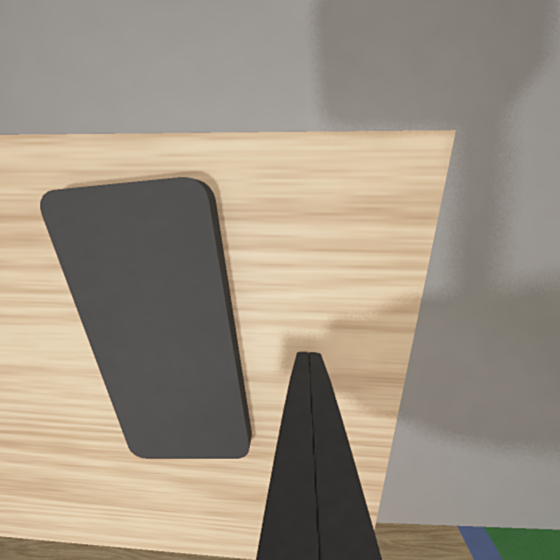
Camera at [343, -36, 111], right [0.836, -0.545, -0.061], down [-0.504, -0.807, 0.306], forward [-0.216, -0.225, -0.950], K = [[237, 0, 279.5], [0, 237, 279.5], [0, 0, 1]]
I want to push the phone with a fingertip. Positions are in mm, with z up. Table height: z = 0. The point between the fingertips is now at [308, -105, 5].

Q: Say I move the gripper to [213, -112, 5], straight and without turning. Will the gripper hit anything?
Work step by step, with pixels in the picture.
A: Path of the gripper's tip: [308, 358] to [180, 433]
Height above the table: 5 mm to 5 mm
After 36 mm, a finger hits the phone at [242, 404].
Answer: Yes

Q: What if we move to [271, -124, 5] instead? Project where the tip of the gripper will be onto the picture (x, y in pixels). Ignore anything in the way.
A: [270, 410]

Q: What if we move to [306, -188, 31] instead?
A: [394, 513]

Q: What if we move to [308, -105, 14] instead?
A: [308, 369]

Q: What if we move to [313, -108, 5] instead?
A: [319, 357]

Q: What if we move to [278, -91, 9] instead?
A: [244, 369]
